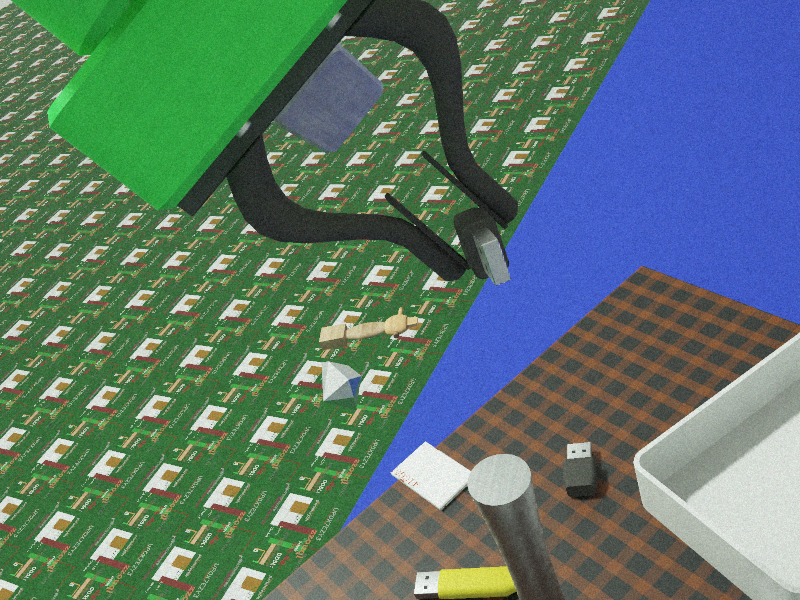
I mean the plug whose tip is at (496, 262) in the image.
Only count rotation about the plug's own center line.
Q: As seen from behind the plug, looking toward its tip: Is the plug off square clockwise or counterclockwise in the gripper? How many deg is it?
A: Counterclockwise, 28°
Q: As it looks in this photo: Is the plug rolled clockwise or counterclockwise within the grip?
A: Clockwise
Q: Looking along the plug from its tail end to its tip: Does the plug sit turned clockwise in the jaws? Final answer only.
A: No
